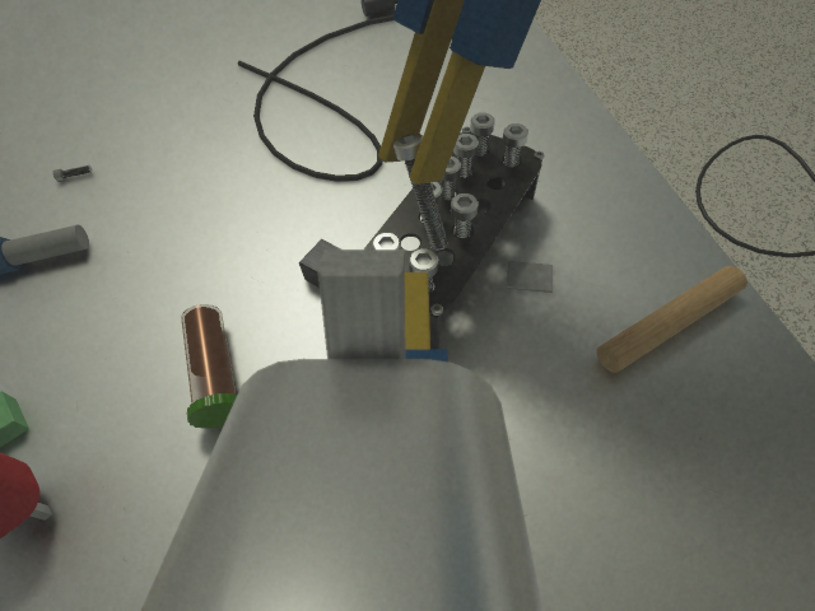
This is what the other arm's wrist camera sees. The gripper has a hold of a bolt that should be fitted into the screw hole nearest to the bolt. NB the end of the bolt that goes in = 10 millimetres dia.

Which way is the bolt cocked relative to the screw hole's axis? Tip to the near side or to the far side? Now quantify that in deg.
Near side, 16°

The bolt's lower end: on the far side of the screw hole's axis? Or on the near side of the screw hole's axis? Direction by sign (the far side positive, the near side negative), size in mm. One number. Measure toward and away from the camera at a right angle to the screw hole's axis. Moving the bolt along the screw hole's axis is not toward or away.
-0.9

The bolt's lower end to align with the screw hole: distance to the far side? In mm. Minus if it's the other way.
0.9

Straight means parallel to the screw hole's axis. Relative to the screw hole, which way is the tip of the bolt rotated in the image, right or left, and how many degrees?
Right, 14 degrees

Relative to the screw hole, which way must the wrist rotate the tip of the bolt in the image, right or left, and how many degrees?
Left, 14 degrees

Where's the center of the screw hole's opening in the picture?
[444, 256]

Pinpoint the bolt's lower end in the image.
[439, 245]

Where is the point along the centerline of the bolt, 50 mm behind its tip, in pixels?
[415, 165]

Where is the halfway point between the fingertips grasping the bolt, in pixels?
[409, 170]

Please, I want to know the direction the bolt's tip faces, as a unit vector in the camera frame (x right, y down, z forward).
[0.28, 0.73, 0.63]

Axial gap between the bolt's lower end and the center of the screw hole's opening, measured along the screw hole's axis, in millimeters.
11.4 mm

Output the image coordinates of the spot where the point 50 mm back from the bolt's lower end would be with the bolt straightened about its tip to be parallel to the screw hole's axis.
[440, 178]

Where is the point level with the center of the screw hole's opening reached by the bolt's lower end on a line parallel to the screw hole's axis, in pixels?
[439, 258]
